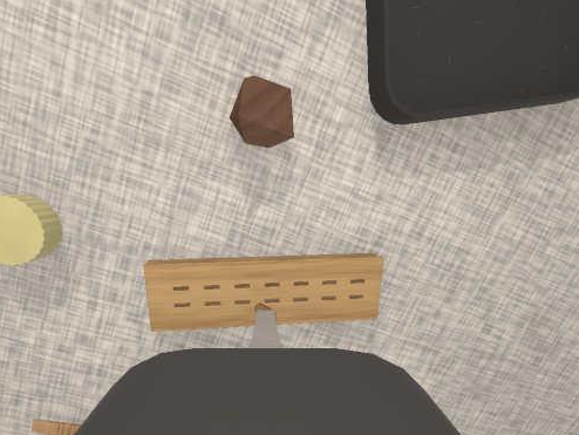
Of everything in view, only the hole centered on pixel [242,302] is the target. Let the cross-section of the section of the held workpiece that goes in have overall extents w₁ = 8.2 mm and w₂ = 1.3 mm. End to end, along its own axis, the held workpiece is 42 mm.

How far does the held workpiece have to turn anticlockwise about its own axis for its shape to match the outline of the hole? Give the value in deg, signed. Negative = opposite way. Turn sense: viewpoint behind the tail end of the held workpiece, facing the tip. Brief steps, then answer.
Across its tip, its midline runs from [259, 303] to [270, 308]
Matched to the hole, that would run from [258, 306] to [270, 305]
So it's rolled about 28° clockwise
Answer: 28

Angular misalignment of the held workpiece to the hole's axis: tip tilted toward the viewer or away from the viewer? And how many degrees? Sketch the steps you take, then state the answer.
If it were straight, the held workpiece would be seen about 22° from end-on
It's seen about 18° from end-on
Its tail end leans 22 - 18 = 4° toward the viewer, so its tip points away from the viewer
Answer: Away, 4°

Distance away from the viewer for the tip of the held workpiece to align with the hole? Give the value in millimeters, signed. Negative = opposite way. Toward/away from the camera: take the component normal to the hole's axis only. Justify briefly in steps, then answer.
Tip at [264, 306], hole at [242, 302]
Gap along the axis ≈ 3.1 mm
Pushed straight in, it lands at [263, 304]
Its miss has a component of 7.5 px away from the viewer
Scale that way ≈ 1.45 px/mm
Offset = 7.5 / 1.45 = 5.2 mm
Answer: -5.2

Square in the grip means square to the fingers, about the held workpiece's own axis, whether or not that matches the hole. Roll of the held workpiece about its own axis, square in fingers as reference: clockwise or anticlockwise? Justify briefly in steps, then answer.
Across its tip, its midline runs from [259, 303] to [270, 308]
Square in the fingers, that would run from [258, 306] to [270, 305]
So it's rolled about 28° clockwise
Answer: Clockwise

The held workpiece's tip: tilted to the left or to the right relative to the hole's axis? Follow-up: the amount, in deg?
Right, 5°
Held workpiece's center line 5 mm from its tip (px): [264, 308]
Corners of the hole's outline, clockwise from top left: [235, 301], [249, 300], [250, 304], [235, 304]
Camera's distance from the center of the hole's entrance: 19.8 cm
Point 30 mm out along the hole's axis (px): [246, 321]
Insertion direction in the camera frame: [-0.11, -0.27, 0.96]
